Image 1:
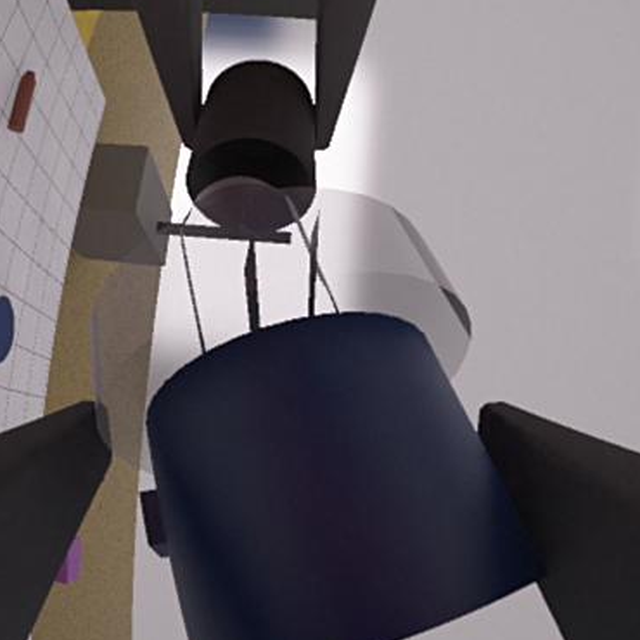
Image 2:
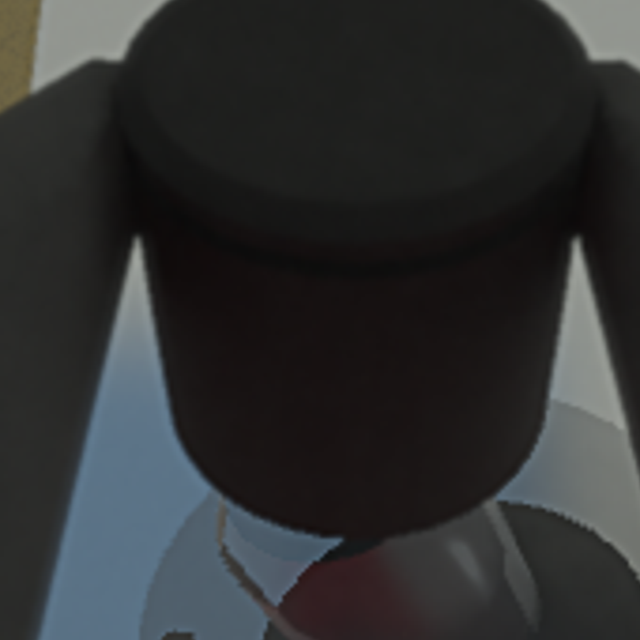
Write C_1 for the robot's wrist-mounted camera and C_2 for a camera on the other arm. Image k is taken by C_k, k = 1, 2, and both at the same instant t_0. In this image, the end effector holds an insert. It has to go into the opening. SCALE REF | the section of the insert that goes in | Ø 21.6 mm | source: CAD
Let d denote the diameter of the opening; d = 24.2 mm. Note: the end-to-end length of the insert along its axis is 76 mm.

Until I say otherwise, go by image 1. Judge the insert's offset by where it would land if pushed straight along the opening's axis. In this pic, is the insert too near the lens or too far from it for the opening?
Too near
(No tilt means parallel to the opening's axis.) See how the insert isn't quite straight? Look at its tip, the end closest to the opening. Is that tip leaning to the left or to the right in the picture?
Left
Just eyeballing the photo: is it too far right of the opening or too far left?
It's too far left.
